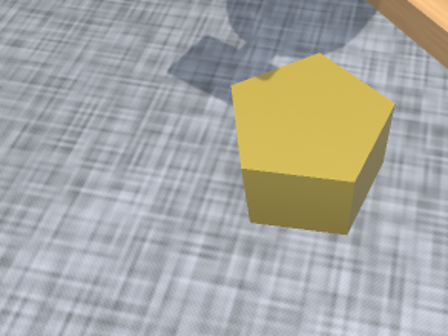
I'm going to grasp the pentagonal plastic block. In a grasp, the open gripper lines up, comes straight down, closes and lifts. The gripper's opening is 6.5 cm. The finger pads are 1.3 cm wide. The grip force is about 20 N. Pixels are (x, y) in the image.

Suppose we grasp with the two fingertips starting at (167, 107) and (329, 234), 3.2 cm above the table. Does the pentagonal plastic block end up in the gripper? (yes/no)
no
